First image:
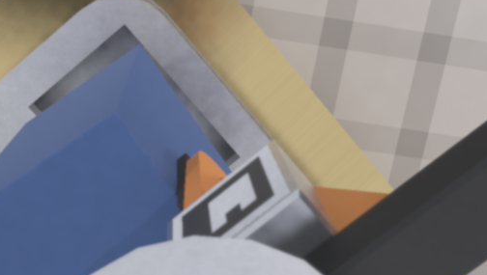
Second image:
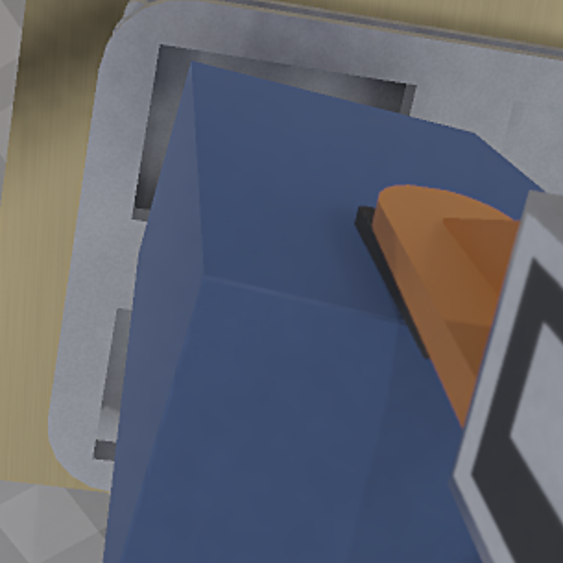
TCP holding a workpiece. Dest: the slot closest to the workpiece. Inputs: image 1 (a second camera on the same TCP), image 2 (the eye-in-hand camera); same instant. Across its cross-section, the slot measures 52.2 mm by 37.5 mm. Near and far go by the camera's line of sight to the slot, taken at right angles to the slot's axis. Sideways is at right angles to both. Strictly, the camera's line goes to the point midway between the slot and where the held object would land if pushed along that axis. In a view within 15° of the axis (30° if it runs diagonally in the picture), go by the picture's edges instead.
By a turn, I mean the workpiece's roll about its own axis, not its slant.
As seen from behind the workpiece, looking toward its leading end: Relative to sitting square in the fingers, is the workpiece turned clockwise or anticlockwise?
clockwise

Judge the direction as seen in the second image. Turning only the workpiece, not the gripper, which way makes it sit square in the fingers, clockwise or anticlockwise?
anticlockwise

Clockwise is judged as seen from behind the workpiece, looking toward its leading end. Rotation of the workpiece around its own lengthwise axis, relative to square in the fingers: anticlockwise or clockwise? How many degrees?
clockwise, 5 deg
